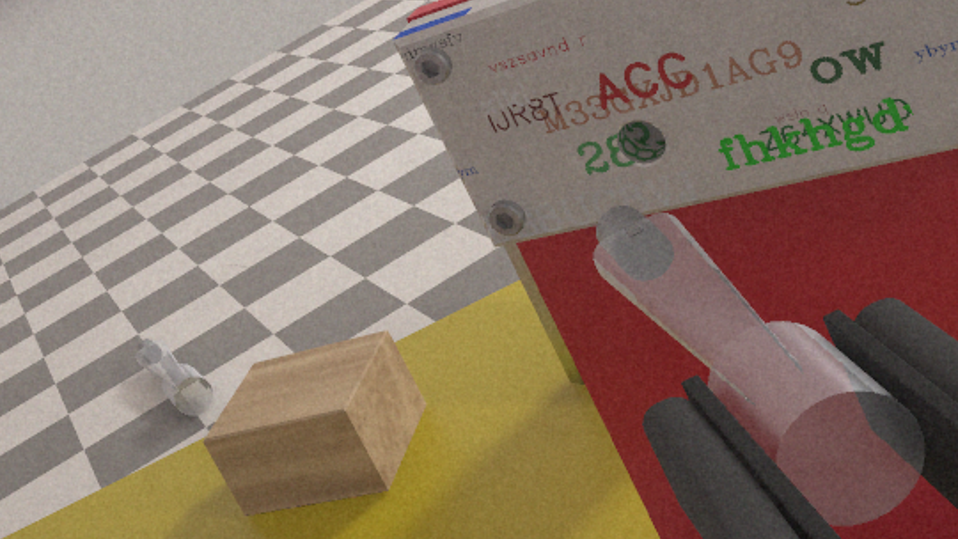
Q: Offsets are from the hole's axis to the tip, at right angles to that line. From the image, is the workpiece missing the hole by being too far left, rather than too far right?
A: No
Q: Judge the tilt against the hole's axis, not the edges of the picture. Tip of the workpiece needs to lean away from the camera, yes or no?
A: No
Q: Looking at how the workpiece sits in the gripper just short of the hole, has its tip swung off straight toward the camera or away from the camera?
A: Its tip has swung 25.2° away from the camera.
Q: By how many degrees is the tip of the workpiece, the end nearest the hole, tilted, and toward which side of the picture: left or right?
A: 23.3° to the left
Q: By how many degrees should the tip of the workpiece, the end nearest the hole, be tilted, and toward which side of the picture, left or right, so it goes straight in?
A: 23.3° to the right
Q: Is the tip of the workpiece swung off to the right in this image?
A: No.
